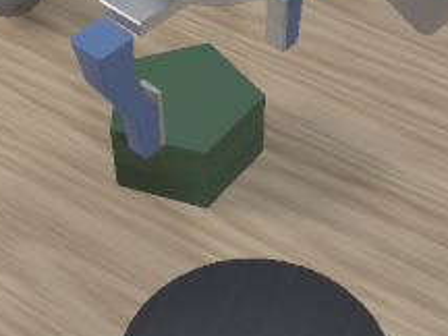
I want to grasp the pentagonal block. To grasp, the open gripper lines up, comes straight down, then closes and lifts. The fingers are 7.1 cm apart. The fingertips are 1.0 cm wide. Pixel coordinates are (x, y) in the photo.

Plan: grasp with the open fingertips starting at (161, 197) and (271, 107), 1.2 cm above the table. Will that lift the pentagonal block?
Yes.
